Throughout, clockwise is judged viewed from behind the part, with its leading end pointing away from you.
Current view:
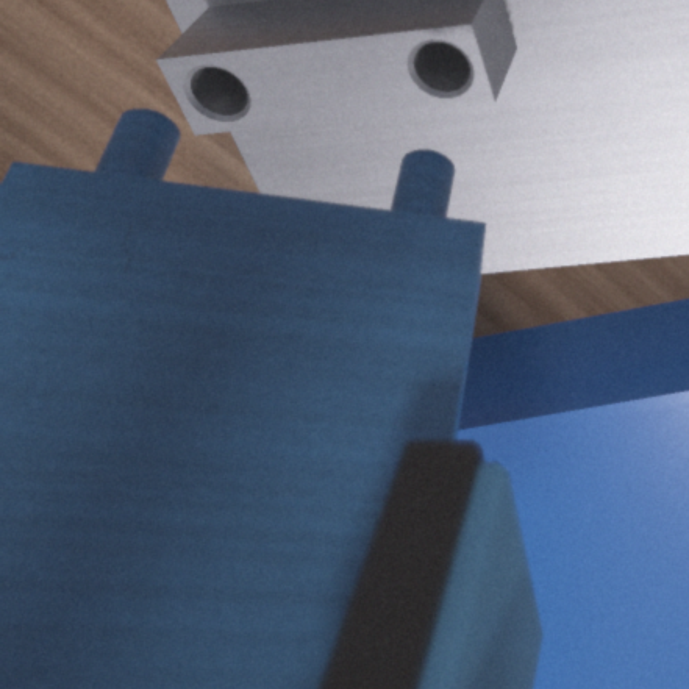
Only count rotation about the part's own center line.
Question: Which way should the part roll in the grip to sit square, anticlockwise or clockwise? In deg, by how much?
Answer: Anticlockwise, 15°

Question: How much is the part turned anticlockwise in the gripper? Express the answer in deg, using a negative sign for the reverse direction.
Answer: -15
